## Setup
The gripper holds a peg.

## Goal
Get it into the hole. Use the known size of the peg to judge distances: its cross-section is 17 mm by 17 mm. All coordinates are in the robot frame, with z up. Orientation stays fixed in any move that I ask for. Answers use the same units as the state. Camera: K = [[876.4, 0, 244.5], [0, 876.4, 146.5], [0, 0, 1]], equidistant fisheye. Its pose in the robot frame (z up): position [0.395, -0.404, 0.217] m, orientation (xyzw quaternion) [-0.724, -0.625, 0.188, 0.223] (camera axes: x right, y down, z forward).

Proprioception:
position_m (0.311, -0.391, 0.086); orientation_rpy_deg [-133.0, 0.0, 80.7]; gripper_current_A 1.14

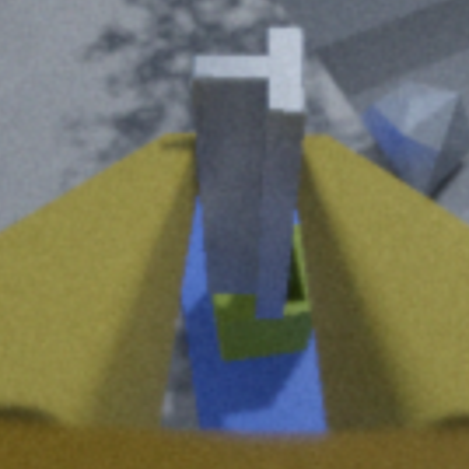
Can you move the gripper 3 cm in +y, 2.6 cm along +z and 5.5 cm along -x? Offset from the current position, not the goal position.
(-0.055, 0.030, 0.026)
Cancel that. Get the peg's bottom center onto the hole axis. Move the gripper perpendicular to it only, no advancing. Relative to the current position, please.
(-0.006, 0.005, 0.000)
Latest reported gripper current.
1.14 A
